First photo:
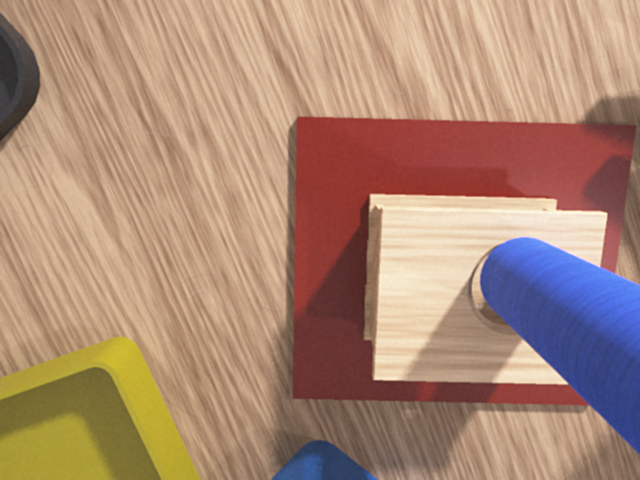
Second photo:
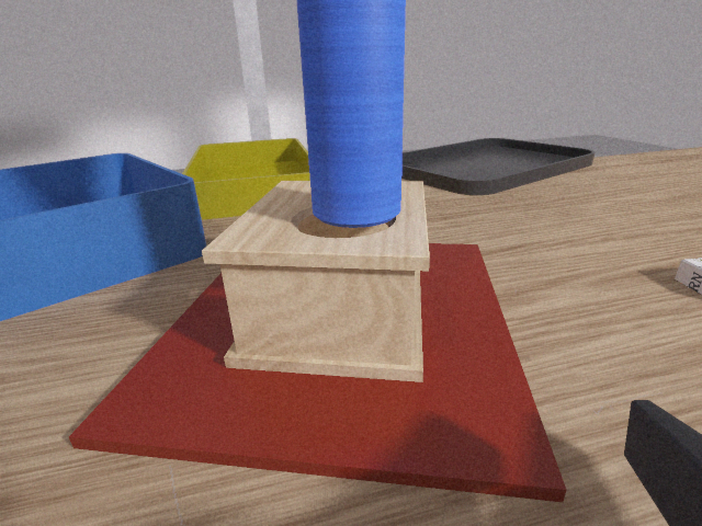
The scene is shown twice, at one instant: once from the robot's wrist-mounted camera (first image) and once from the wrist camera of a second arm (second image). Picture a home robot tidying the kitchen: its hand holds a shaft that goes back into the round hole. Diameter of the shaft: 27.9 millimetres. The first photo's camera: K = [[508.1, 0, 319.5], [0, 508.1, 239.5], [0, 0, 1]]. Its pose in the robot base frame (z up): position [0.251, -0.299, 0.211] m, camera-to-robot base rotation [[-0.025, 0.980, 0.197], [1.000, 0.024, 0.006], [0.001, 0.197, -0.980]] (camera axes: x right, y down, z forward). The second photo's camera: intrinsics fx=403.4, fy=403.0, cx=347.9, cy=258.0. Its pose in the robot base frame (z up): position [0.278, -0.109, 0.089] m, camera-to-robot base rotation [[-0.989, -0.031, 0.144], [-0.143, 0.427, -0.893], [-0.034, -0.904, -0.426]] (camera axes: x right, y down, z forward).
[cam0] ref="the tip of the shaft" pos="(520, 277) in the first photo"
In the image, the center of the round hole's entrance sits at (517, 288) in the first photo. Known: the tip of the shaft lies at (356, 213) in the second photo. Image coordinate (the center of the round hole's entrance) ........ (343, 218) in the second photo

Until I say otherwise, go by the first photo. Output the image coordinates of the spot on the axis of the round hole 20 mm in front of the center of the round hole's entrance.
(542, 307)
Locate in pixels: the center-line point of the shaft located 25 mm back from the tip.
(553, 300)
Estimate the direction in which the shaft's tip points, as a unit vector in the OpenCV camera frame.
[0.00, -0.20, 0.98]
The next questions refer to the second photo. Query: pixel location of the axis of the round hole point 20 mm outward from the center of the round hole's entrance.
(340, 155)
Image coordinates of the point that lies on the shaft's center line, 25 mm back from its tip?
(354, 132)
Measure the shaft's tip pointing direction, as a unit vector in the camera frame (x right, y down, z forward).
[0.03, 0.90, 0.43]
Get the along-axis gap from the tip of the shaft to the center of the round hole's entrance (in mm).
1.5
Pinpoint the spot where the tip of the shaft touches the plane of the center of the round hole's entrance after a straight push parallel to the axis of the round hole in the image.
(356, 218)
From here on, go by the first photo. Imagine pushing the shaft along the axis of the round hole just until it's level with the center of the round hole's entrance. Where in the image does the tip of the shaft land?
(518, 275)
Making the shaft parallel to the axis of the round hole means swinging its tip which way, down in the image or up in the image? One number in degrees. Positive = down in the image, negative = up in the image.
0
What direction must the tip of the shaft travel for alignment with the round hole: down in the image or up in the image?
Down
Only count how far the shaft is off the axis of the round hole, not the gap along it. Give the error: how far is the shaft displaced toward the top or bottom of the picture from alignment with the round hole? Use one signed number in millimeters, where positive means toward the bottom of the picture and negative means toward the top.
-4.3 mm
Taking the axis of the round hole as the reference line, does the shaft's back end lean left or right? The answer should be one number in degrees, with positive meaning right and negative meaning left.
0
